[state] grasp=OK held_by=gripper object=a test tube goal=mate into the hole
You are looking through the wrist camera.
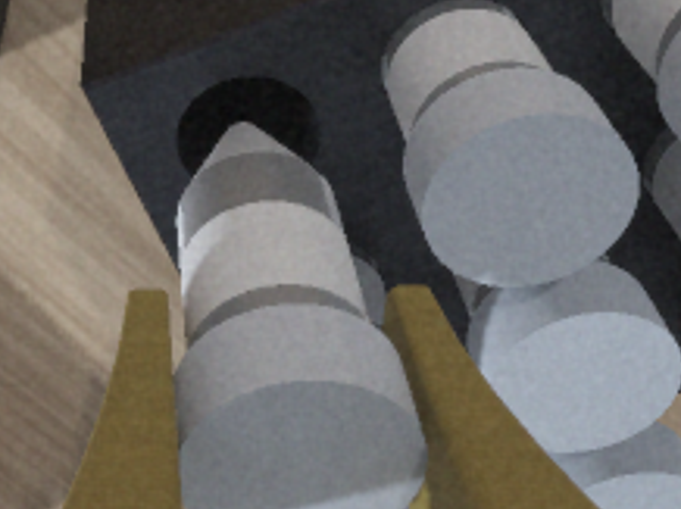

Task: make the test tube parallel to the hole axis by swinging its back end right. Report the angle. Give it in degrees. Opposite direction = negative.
0
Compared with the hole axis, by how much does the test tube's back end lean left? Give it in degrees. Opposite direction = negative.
0
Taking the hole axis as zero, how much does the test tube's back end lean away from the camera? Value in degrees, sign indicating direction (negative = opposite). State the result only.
1
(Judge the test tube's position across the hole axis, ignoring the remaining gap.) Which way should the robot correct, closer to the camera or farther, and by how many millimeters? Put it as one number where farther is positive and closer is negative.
+1.8 mm
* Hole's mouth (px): [248, 138]
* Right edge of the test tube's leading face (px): [260, 134]
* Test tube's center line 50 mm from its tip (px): [290, 413]
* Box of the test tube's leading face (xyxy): [224, 122, 260, 152]
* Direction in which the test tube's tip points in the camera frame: [-0.02, -0.51, 0.86]
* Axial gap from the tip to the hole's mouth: 2.1 mm
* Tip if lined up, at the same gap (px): [249, 147]
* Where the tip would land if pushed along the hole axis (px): [241, 129]
